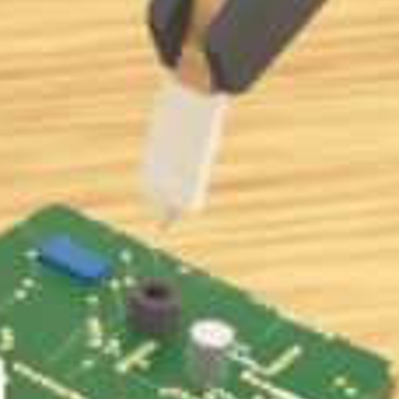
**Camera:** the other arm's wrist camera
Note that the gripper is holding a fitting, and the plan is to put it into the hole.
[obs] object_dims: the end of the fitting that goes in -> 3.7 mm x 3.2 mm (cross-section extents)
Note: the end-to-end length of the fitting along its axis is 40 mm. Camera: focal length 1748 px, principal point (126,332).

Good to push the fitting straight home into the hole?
Not yet. Tilt the fitting's rear end 5 degrees left and 7 degrees toward the camera, pivoting on its leading end. Move the fitting 0.6 mm right and 1.0 mm away from the camera. Then push it straight in.
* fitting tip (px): (161,228)
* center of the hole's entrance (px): (156,292)
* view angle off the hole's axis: 56 degrees
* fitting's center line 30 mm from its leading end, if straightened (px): (187,34)
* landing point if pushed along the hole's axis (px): (152,295)
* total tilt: 9 degrees
